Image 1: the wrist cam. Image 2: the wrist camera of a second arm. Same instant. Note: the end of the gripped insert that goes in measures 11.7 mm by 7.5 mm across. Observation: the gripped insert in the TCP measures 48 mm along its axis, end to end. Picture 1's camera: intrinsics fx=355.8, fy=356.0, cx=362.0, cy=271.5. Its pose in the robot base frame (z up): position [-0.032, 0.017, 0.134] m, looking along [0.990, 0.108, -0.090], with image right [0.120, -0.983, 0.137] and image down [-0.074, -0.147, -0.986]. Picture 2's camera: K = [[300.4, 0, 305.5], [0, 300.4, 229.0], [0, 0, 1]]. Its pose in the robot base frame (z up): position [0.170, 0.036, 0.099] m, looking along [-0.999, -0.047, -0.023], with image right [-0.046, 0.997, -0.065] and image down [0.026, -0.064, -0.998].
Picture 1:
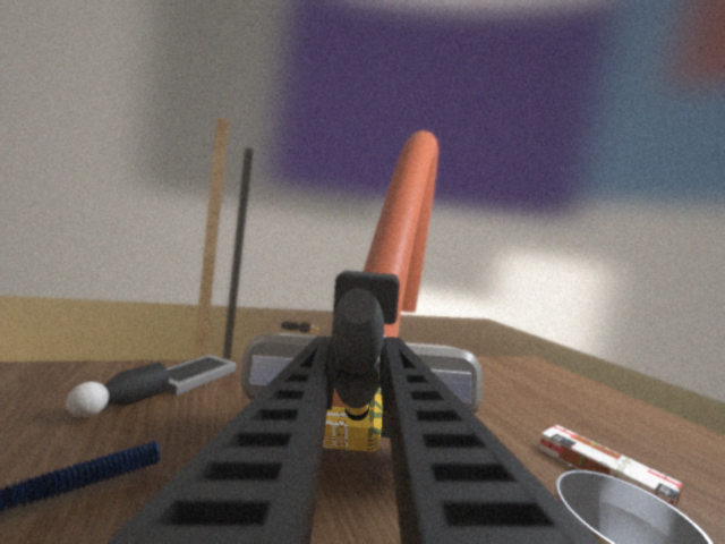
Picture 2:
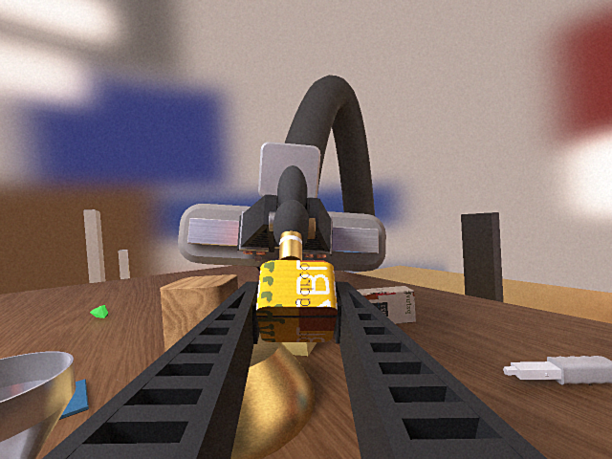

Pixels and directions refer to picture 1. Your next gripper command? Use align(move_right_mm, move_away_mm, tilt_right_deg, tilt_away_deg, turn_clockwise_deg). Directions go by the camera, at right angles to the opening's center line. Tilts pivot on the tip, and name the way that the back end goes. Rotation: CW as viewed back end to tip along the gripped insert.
align(0.1, 0.0, 0, 0, 1)
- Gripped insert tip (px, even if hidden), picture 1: [357, 396]
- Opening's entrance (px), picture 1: [357, 401]
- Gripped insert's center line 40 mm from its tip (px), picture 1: [358, 327]
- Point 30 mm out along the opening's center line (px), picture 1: [358, 357]
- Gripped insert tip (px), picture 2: [290, 266]
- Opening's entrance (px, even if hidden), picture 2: [289, 278]
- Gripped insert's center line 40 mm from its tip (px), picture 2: [292, 186]
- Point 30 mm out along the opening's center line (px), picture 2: [291, 211]
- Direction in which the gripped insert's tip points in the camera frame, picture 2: [0.01, 0.73, -0.68]
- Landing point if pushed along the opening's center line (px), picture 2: [290, 278]
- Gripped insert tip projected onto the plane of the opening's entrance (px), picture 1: [357, 402]
